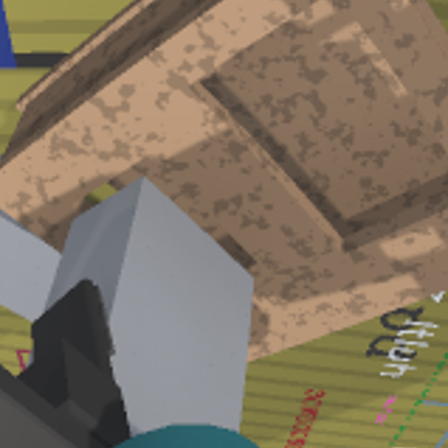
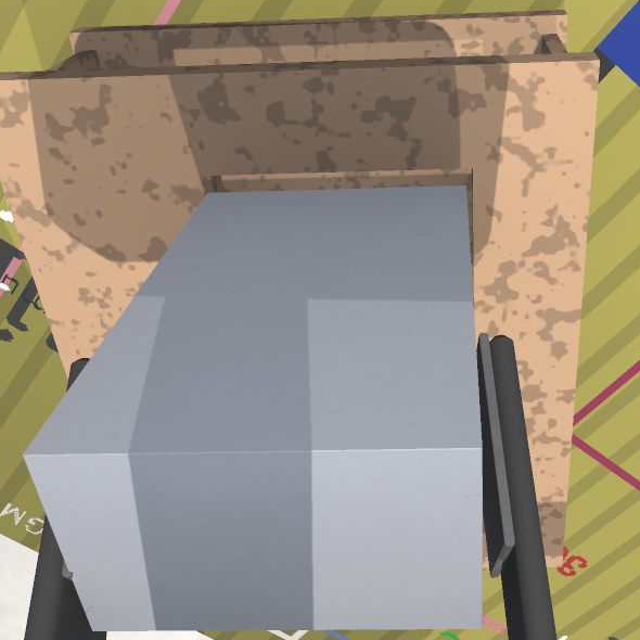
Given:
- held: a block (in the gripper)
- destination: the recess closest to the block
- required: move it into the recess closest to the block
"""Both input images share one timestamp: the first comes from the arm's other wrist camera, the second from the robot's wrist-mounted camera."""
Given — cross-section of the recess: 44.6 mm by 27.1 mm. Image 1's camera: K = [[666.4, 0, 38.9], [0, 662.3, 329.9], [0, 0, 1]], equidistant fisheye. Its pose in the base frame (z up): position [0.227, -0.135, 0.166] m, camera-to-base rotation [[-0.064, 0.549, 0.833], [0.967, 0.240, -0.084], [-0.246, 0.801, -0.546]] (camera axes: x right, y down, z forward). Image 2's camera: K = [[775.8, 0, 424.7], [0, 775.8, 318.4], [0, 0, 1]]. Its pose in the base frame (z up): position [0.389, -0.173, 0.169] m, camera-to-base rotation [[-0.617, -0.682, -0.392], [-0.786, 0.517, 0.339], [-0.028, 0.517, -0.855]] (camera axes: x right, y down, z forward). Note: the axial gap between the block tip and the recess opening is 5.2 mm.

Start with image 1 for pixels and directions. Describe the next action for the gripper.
It's lined up and straight, so guide it straight in.
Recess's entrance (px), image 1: (167, 233)
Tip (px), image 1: (165, 248)
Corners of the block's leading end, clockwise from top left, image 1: (72, 219), (143, 175), (253, 278), (182, 308)
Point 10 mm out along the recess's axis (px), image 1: (162, 261)
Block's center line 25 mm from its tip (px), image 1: (150, 326)
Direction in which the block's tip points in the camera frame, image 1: [0.25, -0.80, 0.54]
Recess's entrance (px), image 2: (347, 244)
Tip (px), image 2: (343, 257)
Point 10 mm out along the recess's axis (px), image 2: (341, 270)
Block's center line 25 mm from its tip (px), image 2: (323, 334)
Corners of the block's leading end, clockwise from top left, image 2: (207, 192), (466, 185), (467, 317), (233, 322)
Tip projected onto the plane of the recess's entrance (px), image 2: (346, 244)
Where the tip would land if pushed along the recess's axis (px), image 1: (167, 234)
